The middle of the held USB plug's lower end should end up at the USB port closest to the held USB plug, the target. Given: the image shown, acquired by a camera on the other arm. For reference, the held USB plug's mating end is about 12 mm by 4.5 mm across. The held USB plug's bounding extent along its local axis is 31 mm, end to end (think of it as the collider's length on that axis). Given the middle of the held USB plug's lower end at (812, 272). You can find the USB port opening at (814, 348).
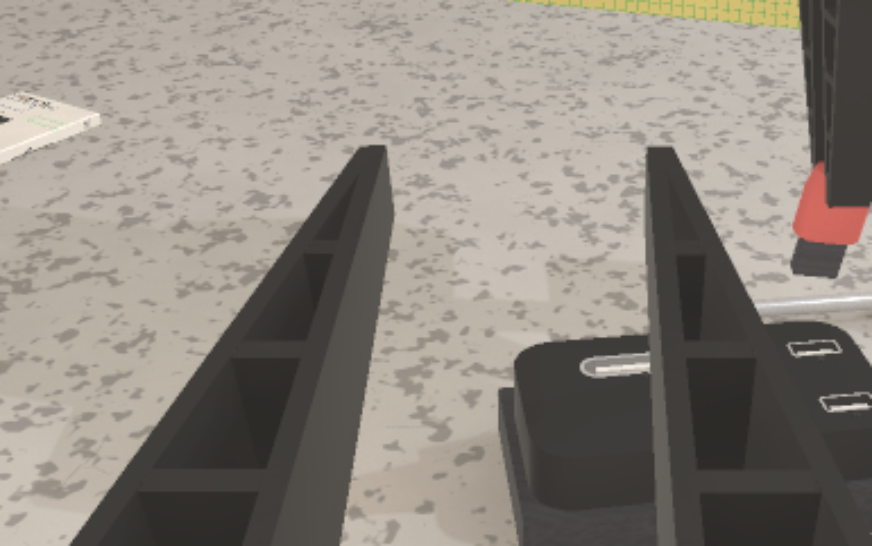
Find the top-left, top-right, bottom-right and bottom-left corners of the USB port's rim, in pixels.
(788, 344), (832, 340), (839, 351), (795, 355)
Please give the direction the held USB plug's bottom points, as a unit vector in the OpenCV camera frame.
[-0.18, 0.88, 0.45]
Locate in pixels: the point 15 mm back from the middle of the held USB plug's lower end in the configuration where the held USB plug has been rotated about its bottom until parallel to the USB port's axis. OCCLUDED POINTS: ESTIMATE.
(817, 221)
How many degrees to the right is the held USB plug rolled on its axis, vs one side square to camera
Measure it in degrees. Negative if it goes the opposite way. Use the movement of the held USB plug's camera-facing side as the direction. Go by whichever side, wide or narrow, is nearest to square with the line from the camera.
24.2
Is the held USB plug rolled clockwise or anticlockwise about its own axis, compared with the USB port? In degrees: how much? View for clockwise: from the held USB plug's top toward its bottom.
clockwise, 4.4°
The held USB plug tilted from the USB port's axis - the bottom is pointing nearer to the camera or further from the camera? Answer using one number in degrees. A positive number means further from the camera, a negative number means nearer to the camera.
3.4
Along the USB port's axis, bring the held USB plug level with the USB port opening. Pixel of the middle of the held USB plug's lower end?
(805, 349)
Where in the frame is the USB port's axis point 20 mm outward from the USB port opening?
(820, 283)
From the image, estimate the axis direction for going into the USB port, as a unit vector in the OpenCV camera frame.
[-0.02, 0.93, 0.37]
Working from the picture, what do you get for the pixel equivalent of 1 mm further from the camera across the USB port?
2.0
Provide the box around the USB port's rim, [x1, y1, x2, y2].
[788, 340, 839, 355]
